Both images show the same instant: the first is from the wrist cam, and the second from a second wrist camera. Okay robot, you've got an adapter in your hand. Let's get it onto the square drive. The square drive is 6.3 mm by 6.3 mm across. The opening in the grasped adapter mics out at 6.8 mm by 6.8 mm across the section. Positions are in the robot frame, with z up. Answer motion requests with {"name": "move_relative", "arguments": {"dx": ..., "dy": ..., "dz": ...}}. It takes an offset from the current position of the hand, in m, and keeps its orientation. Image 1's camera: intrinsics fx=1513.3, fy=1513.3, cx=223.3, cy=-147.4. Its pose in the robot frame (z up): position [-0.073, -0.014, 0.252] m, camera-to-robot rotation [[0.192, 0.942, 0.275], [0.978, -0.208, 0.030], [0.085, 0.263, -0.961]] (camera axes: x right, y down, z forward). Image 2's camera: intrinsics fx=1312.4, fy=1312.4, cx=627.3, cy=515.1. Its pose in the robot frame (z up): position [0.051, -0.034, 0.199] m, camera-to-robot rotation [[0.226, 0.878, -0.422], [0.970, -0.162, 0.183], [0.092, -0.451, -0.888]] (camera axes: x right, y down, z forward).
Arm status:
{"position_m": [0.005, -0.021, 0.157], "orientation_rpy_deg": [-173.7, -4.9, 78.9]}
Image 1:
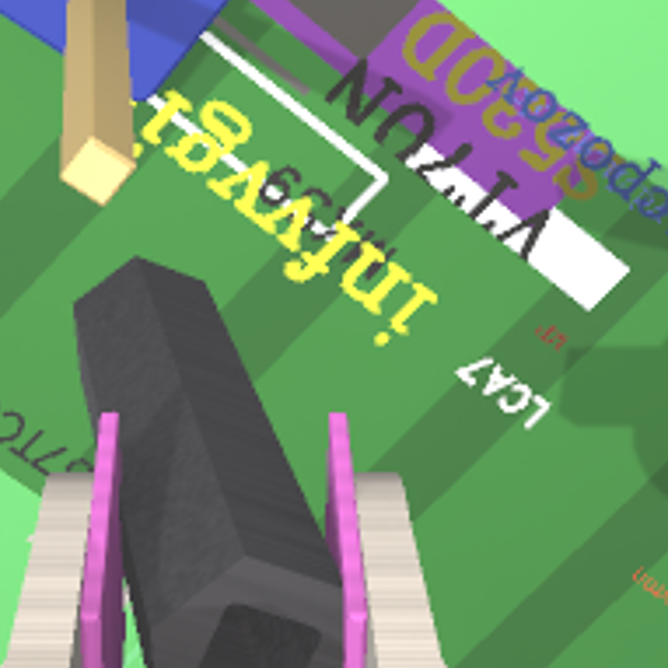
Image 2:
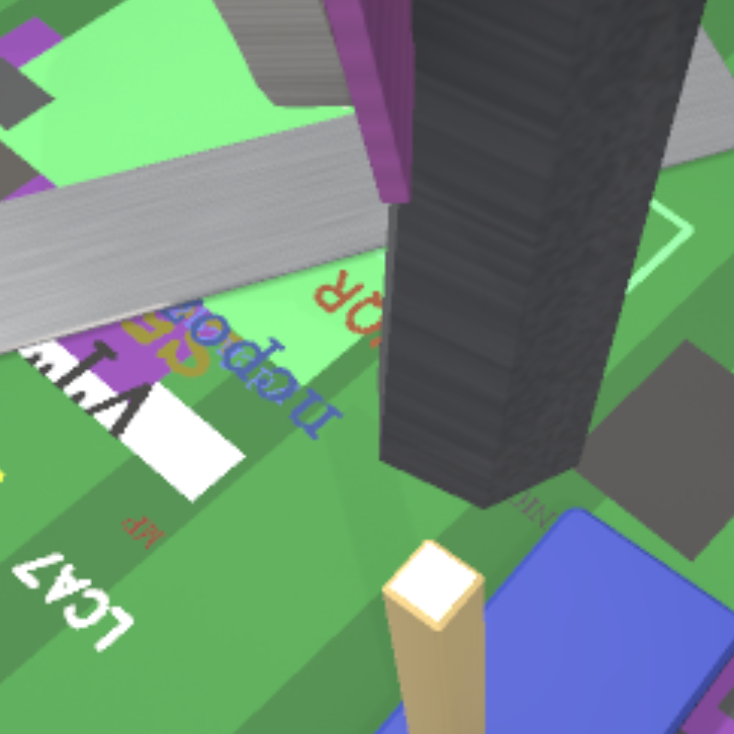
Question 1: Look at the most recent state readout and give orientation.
[-173.7, -4.9, 78.9]
